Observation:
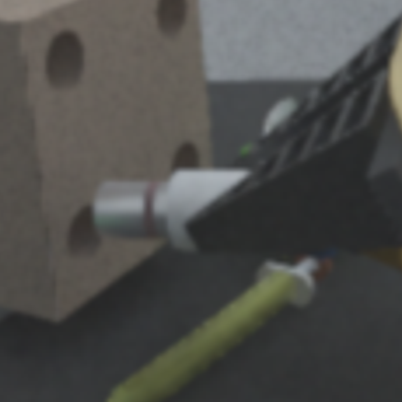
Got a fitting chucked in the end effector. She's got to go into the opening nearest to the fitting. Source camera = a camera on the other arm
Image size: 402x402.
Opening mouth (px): (85, 234)
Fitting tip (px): (104, 211)
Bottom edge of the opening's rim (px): (79, 264)
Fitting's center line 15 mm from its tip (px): (161, 210)
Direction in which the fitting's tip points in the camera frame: [-0.91, 0.02, 0.42]
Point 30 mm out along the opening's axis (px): (185, 255)
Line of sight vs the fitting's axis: 68°
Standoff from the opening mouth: 7.5 mm
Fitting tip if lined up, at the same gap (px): (109, 239)
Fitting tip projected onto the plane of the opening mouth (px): (80, 206)
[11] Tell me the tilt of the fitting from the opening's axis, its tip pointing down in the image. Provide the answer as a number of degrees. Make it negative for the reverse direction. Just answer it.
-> 11
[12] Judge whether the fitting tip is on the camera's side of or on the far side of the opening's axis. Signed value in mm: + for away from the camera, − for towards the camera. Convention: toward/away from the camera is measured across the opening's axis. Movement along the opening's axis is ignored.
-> -4.8
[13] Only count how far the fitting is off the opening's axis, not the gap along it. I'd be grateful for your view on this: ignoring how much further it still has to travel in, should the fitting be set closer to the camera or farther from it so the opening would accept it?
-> farther
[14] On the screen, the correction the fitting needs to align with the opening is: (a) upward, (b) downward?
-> (b) downward
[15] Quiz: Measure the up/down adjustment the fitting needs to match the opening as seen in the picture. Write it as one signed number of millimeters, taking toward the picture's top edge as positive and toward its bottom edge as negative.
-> -6.8 mm
